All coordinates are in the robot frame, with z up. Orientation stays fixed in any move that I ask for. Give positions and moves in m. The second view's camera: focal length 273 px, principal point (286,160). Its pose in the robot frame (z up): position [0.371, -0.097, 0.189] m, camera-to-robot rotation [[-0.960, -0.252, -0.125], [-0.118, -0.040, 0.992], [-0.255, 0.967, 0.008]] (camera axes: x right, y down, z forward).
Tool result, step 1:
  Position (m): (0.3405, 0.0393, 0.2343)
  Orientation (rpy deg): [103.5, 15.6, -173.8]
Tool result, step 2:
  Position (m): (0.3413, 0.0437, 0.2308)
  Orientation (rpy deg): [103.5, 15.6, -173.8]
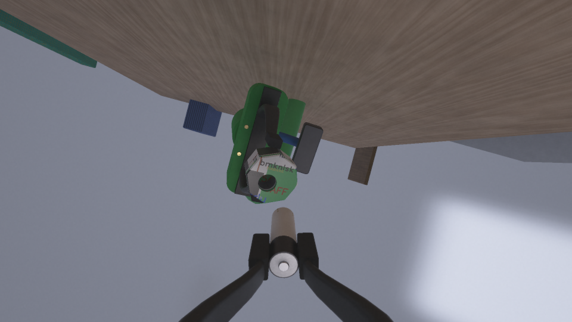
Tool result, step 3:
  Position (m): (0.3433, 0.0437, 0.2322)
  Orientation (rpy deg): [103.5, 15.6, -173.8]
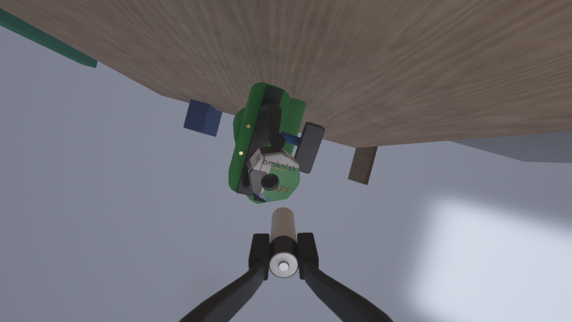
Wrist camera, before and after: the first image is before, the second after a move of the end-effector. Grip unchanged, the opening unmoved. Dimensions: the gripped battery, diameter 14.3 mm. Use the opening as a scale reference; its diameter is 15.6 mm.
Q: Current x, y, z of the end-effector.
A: (0.3433, 0.0437, 0.2322)

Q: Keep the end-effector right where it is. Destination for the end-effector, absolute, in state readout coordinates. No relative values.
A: (0.3433, 0.0437, 0.2322)

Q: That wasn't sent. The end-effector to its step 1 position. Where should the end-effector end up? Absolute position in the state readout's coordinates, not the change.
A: (0.3405, 0.0393, 0.2343)

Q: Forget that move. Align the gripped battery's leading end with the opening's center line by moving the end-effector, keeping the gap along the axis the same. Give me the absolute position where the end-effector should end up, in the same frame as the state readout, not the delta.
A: (0.3433, 0.0437, 0.2321)
